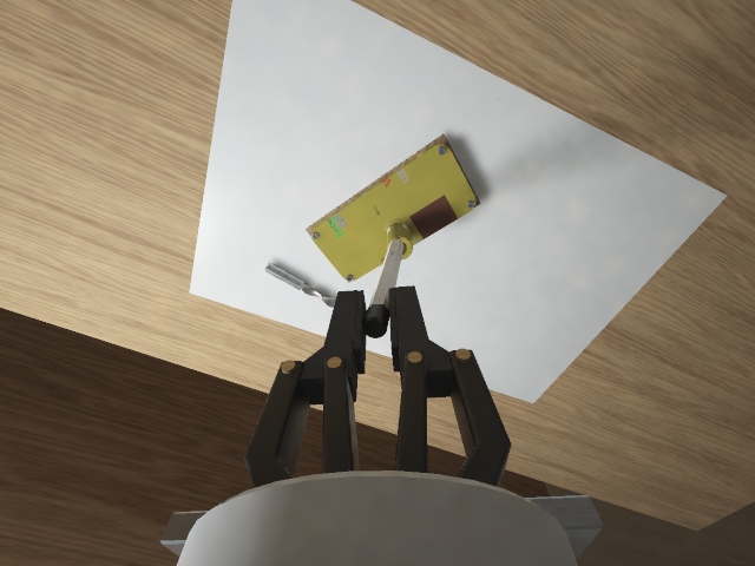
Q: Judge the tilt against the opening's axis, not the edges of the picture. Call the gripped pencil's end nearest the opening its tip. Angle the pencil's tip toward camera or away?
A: toward
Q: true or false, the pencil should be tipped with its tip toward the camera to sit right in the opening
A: true
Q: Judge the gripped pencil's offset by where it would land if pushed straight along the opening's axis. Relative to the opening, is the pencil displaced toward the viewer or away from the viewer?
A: Toward the viewer
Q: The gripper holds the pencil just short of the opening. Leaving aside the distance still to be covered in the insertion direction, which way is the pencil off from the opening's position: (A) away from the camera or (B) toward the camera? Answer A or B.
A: B
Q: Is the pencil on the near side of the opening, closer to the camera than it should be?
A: Yes
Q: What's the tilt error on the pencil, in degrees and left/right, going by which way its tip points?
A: 7° right
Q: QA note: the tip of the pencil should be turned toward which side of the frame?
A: Left
